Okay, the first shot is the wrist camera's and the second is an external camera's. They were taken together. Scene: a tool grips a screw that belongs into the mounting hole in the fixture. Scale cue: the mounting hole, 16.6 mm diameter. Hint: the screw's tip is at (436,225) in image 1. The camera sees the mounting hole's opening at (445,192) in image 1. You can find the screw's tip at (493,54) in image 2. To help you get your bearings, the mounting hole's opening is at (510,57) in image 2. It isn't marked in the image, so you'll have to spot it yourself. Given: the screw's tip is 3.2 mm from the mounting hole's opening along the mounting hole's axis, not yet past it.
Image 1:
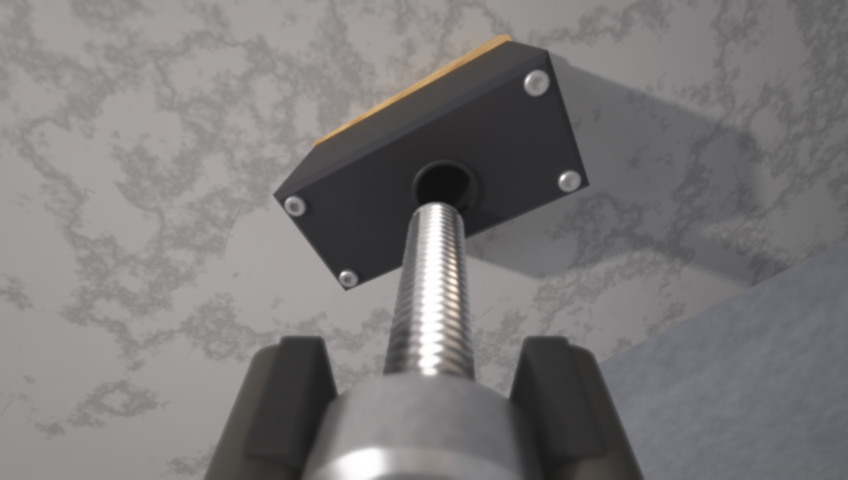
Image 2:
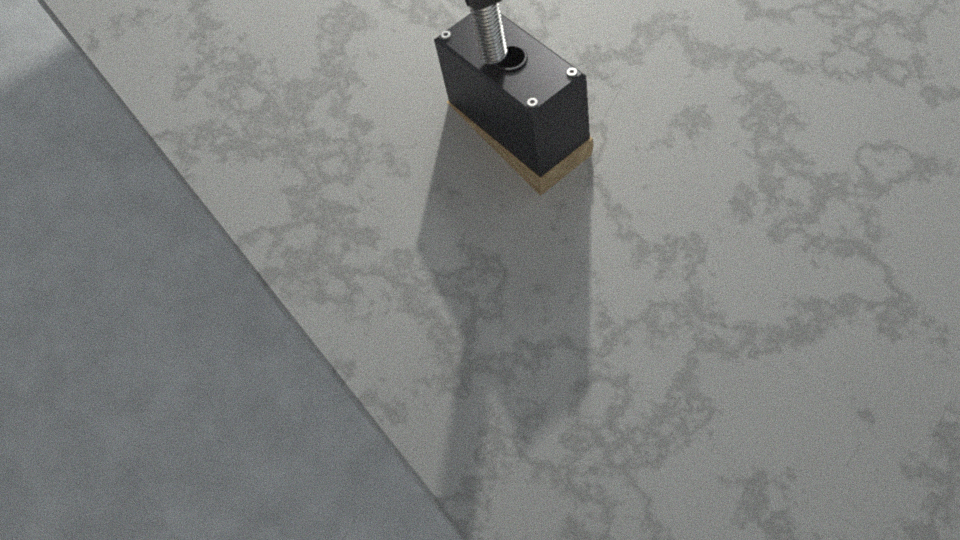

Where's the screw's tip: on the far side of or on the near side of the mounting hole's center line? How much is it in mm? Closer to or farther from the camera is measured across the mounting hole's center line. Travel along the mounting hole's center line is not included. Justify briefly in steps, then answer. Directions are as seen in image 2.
Image 2: tip at (493,54), mounting hole at (510,57)
Image 1: tip at (436,225), mounting hole at (445,192)
Let g be the gap along the axis, d the offset away from image 2's camera, and s the offset to the right in image 2
s ≈ -9.3 mm
In image 2 it looks 2.9 mm out along the axis: 0.69 g + 0.72 d + 0.01 s = 2.9
In image 1 it looks -3.6 mm across the axis (right is positive): -0.96 d + 0.27 s = -3.6
Solving: g = 3.2 mm, d = 1.1 mm
So: 1.1 mm to the far side
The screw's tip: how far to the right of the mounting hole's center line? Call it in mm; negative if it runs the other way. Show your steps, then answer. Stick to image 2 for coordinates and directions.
Tip at (493,54), mounting hole at (510,57)
Gap along the axis ≈ 3.2 mm
Pushed straight in, it lands at (493,58)
Its miss has a component of 16.7 px left
Scale that way ≈ 1.79 px/mm
Offset = 16.7 / 1.79 = 9.3 mm
So: -9.3
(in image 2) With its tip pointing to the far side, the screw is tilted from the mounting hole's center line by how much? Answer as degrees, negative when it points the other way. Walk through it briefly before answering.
Tip at (493,54)
30 mm back along its center line: (485,12)
If it were straight, that would be at (486,14)
The difference has a component of 2.1 px to the far side
At about 1.34 px/mm, that's 2.1 / 1.34 = 1.6 mm
Its rear end leans asin(1.6 / 30) = 3° that way, so its tip points to the near side
So: -3
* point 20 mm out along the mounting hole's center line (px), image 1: (448,223)
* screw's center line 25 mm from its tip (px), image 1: (434,273)
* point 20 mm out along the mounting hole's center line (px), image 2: (506,31)
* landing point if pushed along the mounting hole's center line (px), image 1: (436,221)
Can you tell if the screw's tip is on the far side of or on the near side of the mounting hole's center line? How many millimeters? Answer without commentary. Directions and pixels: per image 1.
8.8 mm to the far side
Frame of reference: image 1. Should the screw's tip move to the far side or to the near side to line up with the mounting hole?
near side
